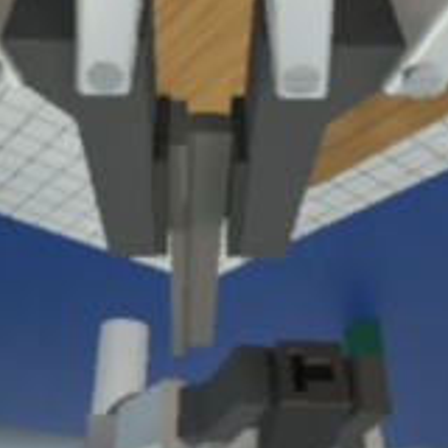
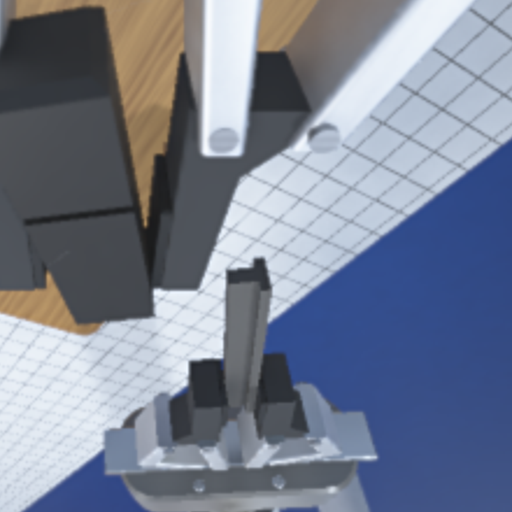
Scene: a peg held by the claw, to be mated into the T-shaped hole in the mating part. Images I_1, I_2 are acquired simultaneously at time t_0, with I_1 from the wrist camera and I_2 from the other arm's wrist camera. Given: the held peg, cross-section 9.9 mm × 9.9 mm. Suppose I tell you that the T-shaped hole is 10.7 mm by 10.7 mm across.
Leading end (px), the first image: (192, 337)
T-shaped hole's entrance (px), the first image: (312, 370)
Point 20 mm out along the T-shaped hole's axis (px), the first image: (324, 331)
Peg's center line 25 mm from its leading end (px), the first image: (193, 291)
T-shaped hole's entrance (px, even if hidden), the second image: (114, 286)
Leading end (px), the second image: (247, 274)
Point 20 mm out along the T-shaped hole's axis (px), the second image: (125, 320)
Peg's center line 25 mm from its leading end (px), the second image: (243, 324)
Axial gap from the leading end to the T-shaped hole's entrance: 0.91 cm
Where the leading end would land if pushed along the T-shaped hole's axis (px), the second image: (250, 256)
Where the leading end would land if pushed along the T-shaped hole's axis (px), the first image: (191, 354)
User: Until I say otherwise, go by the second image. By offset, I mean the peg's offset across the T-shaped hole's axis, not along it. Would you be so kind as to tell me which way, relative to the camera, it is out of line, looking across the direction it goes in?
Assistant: Away from the camera
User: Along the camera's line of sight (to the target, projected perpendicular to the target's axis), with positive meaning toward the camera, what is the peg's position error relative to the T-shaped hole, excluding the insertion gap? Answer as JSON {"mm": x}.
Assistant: {"mm": -5.2}
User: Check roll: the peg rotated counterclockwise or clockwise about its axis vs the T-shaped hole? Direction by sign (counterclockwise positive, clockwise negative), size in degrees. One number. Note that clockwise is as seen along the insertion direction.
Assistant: 0
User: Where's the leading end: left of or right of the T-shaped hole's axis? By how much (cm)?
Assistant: 3.18 cm right
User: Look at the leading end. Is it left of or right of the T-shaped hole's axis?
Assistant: Right
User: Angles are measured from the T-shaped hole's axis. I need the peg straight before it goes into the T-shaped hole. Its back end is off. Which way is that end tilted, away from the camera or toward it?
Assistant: Toward the camera.
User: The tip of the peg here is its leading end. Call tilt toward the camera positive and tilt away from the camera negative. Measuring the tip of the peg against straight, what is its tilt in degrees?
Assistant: -6°
